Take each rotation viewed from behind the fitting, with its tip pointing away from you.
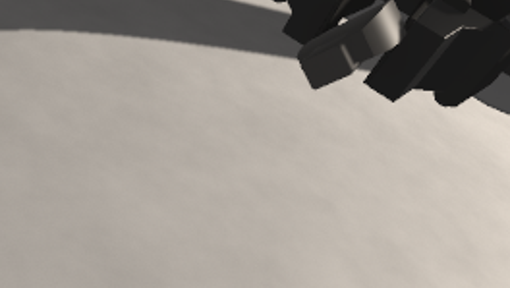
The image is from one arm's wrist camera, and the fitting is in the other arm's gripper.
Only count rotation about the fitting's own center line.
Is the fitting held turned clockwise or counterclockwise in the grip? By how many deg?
Counterclockwise, 31 deg
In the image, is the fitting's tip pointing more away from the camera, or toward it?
Toward
